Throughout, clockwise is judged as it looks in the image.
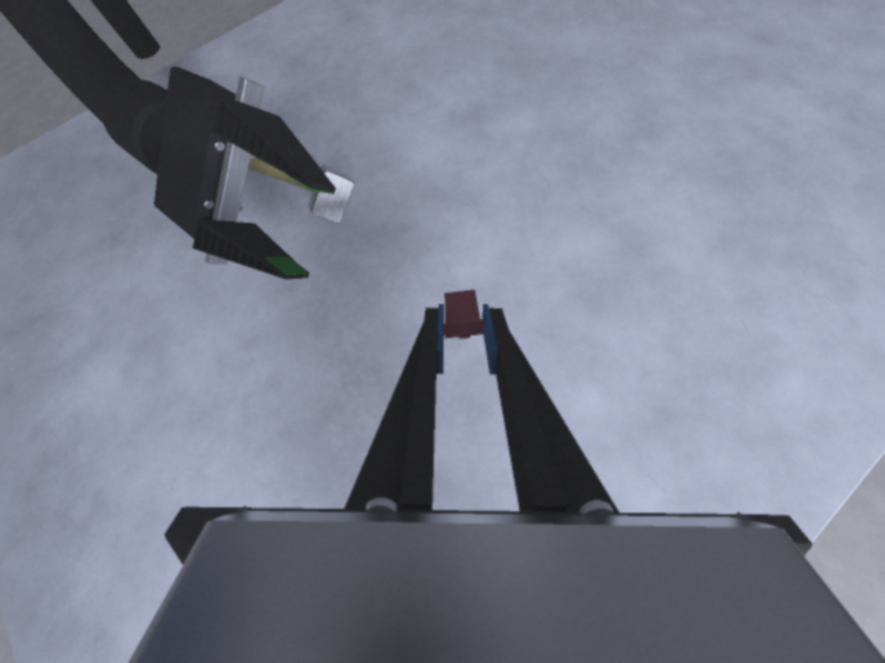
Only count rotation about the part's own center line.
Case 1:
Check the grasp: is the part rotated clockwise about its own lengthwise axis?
no
